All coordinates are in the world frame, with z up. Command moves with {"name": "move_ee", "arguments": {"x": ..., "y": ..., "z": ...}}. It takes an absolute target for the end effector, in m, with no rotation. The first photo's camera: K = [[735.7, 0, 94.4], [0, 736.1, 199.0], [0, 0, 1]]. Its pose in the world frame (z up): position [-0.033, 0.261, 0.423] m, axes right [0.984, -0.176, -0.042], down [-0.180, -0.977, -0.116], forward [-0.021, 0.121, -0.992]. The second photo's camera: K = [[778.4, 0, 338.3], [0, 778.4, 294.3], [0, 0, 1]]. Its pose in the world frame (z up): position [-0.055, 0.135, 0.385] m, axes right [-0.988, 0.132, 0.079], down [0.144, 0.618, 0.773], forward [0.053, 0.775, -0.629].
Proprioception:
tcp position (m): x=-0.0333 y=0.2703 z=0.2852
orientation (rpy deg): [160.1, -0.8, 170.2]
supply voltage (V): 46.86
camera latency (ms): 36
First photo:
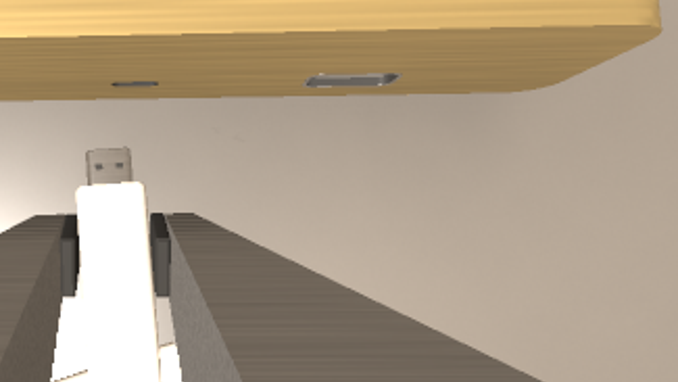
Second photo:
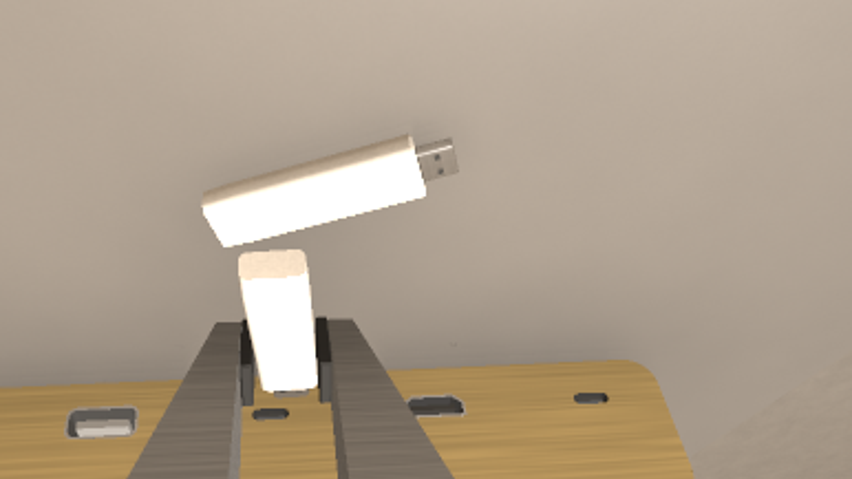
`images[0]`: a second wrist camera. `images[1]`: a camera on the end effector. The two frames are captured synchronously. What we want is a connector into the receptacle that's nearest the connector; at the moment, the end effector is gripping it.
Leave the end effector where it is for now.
{"name": "move_ee", "arguments": {"x": -0.0333, "y": 0.2703, "z": 0.2852}}
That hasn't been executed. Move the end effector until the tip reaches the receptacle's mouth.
{"name": "move_ee", "arguments": {"x": -0.0260, "y": 0.2823, "z": 0.2828}}
